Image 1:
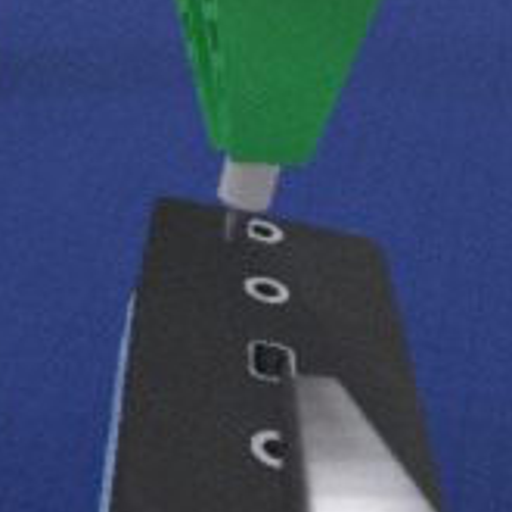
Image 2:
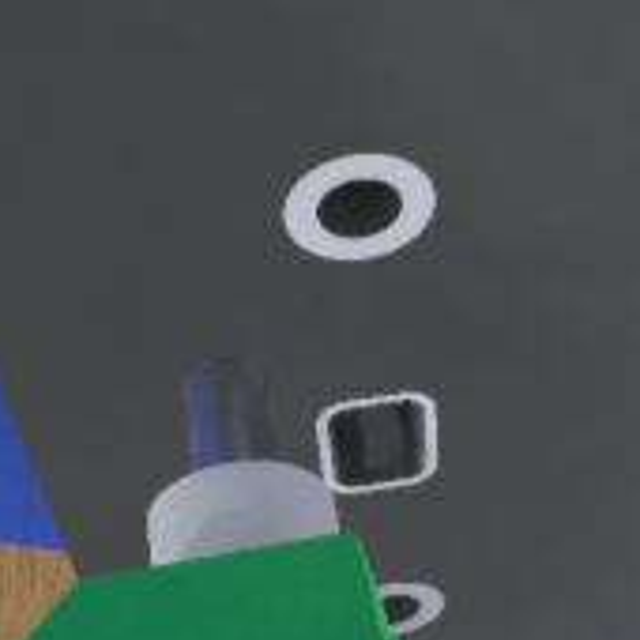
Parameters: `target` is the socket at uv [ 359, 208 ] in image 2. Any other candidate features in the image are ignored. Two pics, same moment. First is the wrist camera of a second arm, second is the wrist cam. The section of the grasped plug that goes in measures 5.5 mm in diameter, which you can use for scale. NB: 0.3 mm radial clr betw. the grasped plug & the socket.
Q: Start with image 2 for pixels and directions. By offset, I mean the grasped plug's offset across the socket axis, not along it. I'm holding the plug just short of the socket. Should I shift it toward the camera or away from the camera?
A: I should shift it toward the camera.
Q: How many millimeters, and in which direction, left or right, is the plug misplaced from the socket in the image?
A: 10.8 mm, left
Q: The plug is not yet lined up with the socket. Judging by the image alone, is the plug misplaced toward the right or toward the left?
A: Toward the left
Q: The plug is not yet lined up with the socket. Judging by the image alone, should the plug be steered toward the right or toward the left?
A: Toward the right
